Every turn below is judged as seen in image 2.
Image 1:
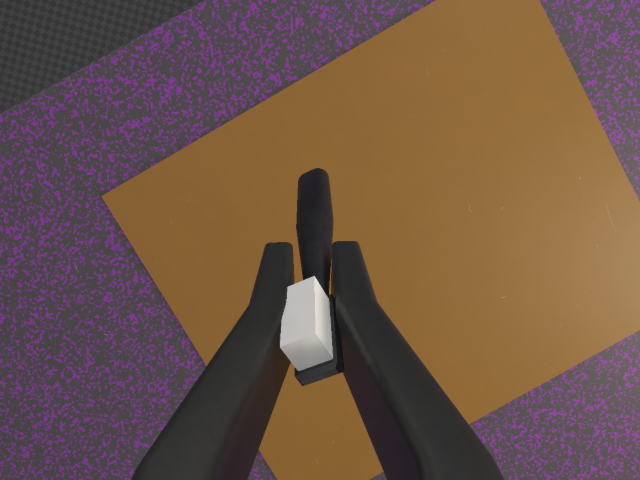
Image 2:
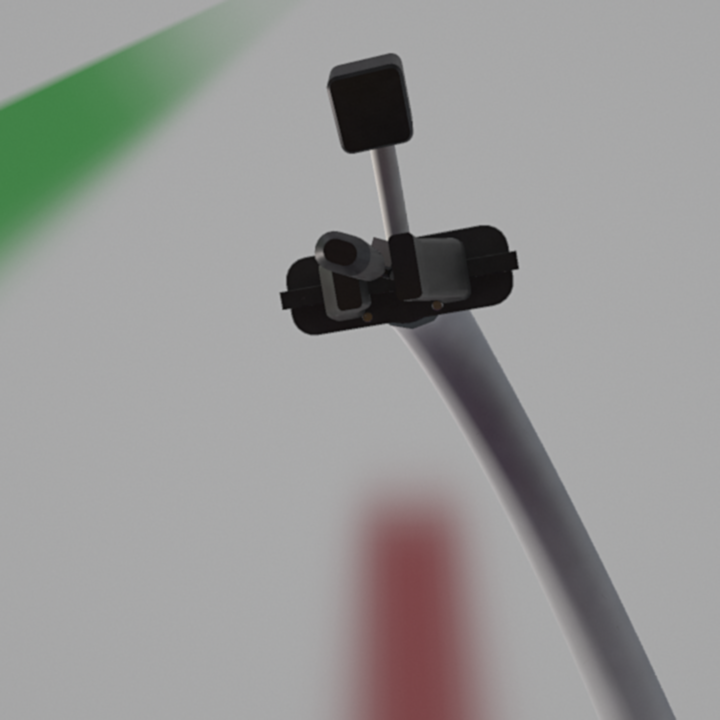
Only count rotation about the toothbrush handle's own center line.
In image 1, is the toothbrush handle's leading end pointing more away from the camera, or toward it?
Away
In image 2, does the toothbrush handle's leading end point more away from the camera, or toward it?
Toward
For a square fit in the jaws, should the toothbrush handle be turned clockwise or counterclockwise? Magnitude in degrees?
Counterclockwise, 26 degrees
